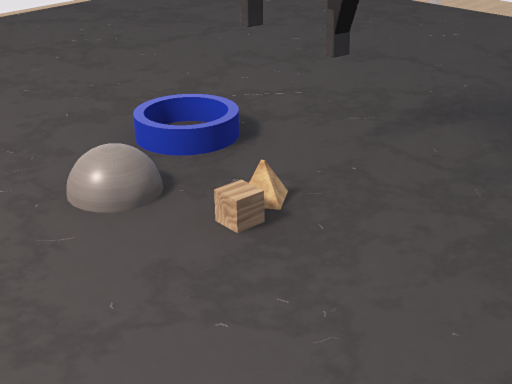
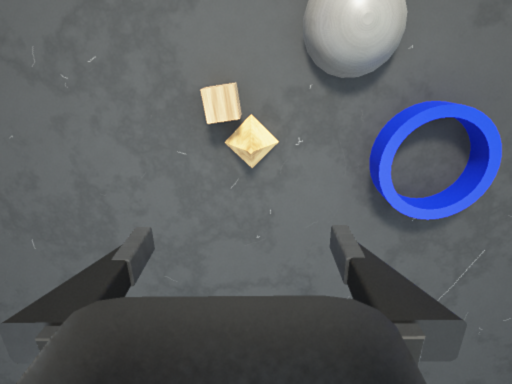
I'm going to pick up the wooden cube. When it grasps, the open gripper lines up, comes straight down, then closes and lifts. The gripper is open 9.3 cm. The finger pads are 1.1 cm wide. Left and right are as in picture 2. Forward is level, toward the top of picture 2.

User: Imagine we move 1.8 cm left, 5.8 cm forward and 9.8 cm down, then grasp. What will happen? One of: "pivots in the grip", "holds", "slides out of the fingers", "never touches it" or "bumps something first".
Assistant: holds

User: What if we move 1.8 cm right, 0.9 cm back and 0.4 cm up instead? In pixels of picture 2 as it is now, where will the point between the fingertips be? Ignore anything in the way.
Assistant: [276, 255]

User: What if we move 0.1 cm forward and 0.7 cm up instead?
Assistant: [240, 242]

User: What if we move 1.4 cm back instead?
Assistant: [242, 260]

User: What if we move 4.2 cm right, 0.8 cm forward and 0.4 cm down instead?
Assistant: [321, 220]
